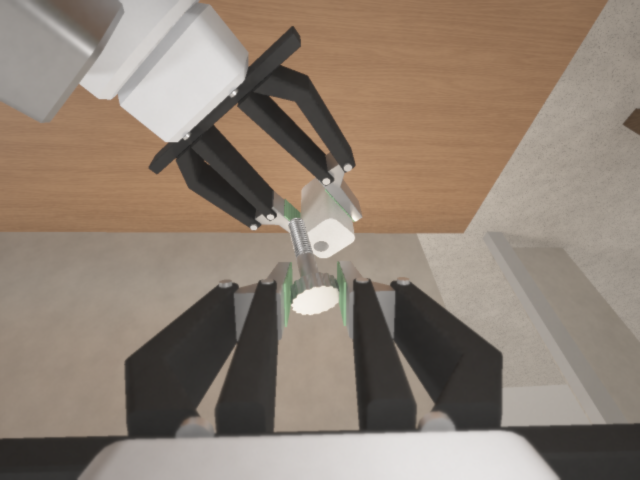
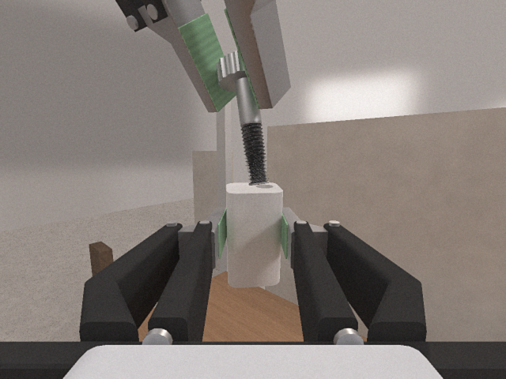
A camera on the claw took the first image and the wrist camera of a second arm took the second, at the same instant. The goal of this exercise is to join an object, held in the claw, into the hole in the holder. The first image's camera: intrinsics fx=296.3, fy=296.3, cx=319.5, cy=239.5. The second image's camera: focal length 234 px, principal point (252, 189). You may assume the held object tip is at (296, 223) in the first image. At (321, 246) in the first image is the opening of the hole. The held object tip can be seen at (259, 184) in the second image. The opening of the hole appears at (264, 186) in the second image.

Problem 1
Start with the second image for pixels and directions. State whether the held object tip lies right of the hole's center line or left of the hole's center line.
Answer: Left
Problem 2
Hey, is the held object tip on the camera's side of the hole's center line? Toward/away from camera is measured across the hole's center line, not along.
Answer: Yes
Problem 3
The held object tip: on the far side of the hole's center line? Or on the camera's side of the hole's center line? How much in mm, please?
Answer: Camera's side, 31.3 mm
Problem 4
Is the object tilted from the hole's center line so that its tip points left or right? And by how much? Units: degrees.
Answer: Right, 8 degrees
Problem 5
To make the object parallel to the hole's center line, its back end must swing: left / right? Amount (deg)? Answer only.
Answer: Right, 8 degrees
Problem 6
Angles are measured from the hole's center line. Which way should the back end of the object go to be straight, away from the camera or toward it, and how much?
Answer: Toward the camera, 10 degrees.
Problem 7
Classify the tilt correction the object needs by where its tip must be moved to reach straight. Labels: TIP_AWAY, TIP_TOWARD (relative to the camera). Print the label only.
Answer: TIP_AWAY
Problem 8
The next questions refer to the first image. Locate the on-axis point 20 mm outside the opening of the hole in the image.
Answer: (322, 269)
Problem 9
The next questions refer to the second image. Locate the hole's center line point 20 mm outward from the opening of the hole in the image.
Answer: (265, 152)
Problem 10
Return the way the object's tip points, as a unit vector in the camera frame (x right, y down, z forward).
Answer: [0.13, 0.99, 0.06]
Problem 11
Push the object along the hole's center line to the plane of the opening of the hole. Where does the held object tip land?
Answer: (258, 201)
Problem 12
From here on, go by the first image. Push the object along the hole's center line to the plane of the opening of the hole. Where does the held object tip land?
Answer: (296, 214)
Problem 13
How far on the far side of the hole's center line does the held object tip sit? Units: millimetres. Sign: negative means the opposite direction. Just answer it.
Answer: -27.1
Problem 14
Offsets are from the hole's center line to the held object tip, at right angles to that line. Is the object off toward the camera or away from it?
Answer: toward
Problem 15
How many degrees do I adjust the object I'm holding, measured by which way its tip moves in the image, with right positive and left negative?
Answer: 12°
